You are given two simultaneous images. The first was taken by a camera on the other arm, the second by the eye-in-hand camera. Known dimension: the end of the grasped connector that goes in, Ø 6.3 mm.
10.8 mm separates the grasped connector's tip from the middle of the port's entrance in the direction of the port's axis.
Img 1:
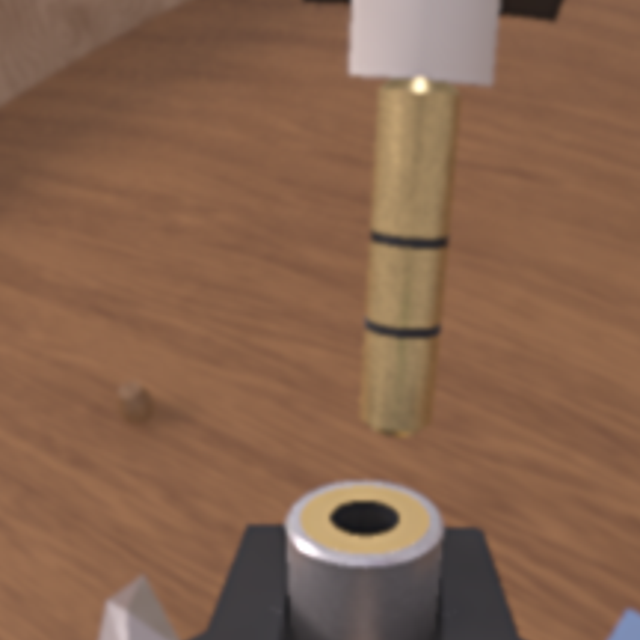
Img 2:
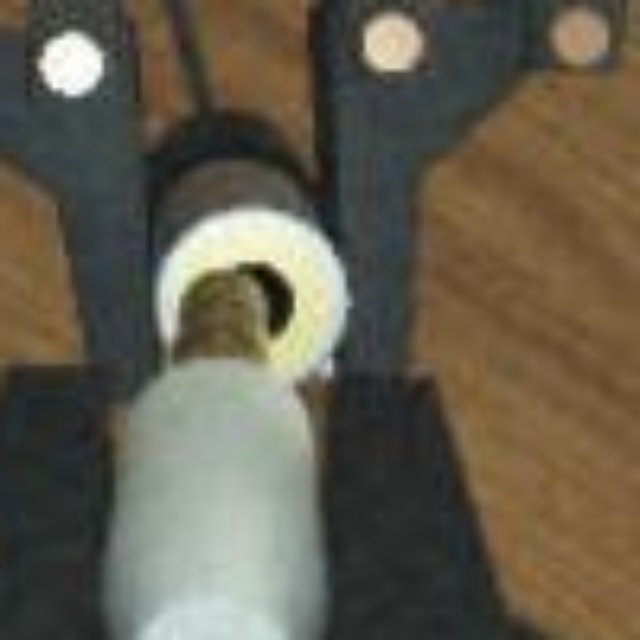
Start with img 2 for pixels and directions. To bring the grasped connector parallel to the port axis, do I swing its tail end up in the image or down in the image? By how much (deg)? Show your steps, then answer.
Tip at (221,306)
50 mm back along its center line: (214,587)
If it were straight, that would be at (256,516)
The difference has a component of 72.6 px down in the image
At about 19.7 px/mm, that's 72.6 / 19.7 = 3.7 mm
Its tail end leans asin(3.7 / 50) = 4° that way, so its tip points up in the image
So: Up, 4°
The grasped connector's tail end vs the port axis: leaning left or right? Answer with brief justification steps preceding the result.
Tip at (221,306)
50 mm back along its center line: (214,587)
If it were straight, that would be at (256,516)
The difference has a component of 40.0 px left
At about 20.81 px/mm, that's 40.0 / 20.81 = 1.9 mm
Its tail end leans asin(1.9 / 50) = 2° that way, so its tip points right
So: Left
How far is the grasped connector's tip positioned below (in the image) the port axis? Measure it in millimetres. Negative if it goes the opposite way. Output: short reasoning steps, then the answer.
Tip at (221,306), port at (251,303)
Gap along the axis ≈ 10.8 mm
Pushed straight in, it lands at (217,279)
Its miss has a component of 23.8 px up in the image
Scale that way ≈ 12.54 px/mm
Offset = 23.8 / 12.54 = 1.9 mm
So: -1.9
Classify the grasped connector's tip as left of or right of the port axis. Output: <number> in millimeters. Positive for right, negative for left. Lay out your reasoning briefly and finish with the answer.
Tip at (221,306), port at (251,303)
Gap along the axis ≈ 10.8 mm
Pushed straight in, it lands at (217,279)
Its miss has a component of 34.6 px left
Scale that way ≈ 12.88 px/mm
Offset = 34.6 / 12.88 = 2.7 mm
So: -2.7
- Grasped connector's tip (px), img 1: (395,427)
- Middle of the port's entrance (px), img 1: (364,518)
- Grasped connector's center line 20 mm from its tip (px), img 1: (412,200)
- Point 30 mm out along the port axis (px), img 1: (369,205)
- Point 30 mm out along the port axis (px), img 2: (274,397)
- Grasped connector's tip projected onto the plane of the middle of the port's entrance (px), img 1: (391,530)
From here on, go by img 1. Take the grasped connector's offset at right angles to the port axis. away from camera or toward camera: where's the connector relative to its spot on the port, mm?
toward camera, 2.1 mm
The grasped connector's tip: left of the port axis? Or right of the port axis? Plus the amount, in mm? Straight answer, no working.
Right, 2.6 mm
